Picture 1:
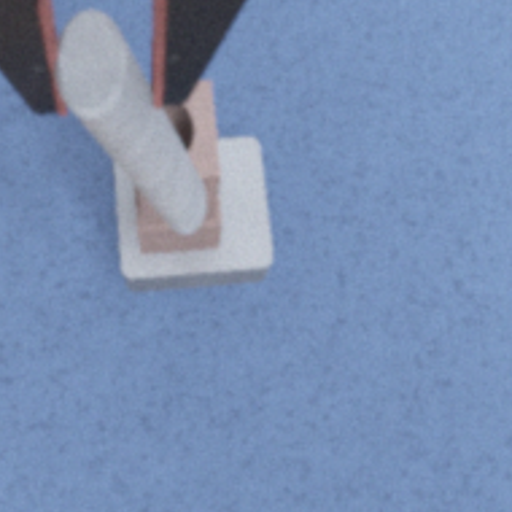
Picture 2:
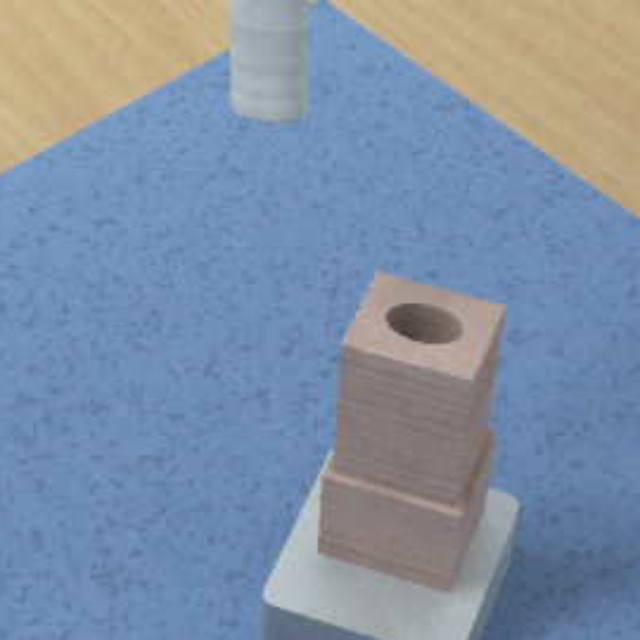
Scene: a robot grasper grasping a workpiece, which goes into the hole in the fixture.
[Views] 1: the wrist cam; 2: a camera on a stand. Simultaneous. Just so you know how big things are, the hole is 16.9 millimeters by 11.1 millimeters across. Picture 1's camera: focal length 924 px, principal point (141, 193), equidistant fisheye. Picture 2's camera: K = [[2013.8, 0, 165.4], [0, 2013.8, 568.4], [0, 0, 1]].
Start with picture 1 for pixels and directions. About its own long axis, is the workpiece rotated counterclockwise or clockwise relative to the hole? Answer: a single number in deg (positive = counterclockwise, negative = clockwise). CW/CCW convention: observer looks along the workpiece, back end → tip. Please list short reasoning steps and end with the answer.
Across its tip, its midline runs from (166, 203) to (202, 198)
Matched to the hole, that would run from (166, 203) to (202, 198)
So it's rolled about 0°
Answer: 0
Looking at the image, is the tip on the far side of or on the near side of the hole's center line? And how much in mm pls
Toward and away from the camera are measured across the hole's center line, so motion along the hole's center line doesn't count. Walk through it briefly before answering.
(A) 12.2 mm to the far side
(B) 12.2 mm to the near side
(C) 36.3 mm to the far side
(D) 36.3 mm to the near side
Picture 1: tip at (184, 200), hole at (174, 129)
Picture 2: tip at (269, 112), hole at (424, 323)
Let g be the gap along the axis, d the offset away from picture 1's camera, and s the offset to the right in picture 1
s ≈ 2.2 mm
In picture 1 it looks -15.7 mm out along the axis: 0.39 g + 0.92 d - 0.01 s = -15.7
In picture 2 it looks 38.3 mm out along the axis: 0.7 g - 0.22 d - 0.67 s = 38.3
Solving: g = 45.4 mm, d = -36.3 mm
Answer: D
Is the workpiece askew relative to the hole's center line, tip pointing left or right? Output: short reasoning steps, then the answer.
Tip at (184, 200)
50 mm back along its center line: (139, 135)
If it were straight, that would be at (185, 107)
The difference has a component of 45.5 px left
At about 5.97 px/mm, that's 45.5 / 5.97 = 7.6 mm
Its back end leans asin(7.6 / 50) = 9° that way, so its tip points right
Answer: Right
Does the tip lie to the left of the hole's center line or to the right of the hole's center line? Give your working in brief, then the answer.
Tip at (184, 200), hole at (174, 129)
Gap along the axis ≈ 45.2 mm
Pushed straight in, it lands at (183, 254)
Its miss has a component of 8.2 px right
Scale that way ≈ 3.68 px/mm
Offset = 8.2 / 3.68 = 2.2 mm
Answer: Right
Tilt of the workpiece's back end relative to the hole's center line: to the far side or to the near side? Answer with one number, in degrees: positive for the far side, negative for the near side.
-5
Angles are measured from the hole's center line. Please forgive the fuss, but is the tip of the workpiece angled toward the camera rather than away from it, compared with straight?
No
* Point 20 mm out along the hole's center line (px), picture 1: (174, 99)
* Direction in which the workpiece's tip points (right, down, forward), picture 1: [0.19, 0.23, 0.95]
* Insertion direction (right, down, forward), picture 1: [0.04, 0.32, 0.95]
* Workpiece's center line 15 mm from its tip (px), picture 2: (269, 43)
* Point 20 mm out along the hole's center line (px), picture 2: (432, 254)
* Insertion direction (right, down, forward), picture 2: [0.02, 0.61, 0.79]
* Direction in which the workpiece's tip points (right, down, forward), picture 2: [0.04, 0.74, 0.67]
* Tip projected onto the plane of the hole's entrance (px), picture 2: (265, 278)
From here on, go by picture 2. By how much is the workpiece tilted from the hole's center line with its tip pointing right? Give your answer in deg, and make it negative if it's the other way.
2
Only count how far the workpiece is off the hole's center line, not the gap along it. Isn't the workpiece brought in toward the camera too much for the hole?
No
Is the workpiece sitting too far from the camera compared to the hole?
Yes
